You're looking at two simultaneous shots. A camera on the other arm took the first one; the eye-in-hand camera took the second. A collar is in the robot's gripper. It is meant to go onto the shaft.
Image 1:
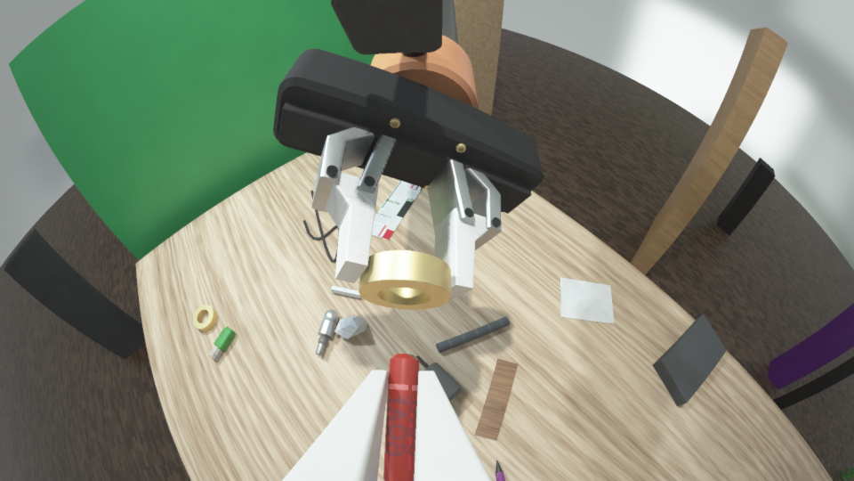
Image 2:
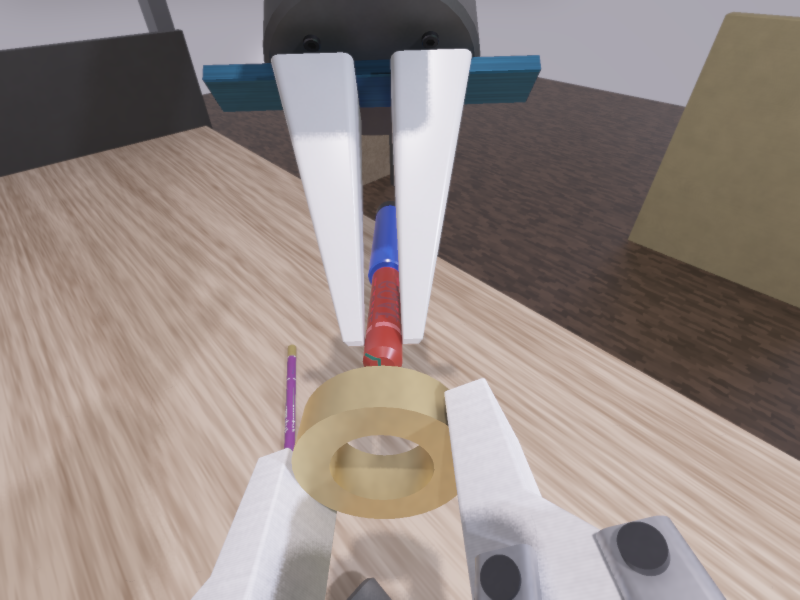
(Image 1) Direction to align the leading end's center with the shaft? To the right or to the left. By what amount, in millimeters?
1.4 mm right
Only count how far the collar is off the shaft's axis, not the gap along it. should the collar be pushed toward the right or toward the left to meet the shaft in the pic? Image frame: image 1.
toward the right
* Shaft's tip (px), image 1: (404, 354)
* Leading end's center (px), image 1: (404, 297)
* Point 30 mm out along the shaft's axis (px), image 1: (409, 279)
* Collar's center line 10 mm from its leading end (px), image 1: (406, 272)
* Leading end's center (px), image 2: (383, 425)
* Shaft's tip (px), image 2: (382, 366)
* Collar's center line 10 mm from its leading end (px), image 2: (382, 466)
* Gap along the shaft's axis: 21.7 mm
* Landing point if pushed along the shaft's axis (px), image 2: (386, 359)
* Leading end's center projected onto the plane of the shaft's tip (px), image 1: (400, 353)
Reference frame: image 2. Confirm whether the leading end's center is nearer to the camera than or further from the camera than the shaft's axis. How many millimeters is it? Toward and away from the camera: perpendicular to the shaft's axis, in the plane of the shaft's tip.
2.5 mm nearer
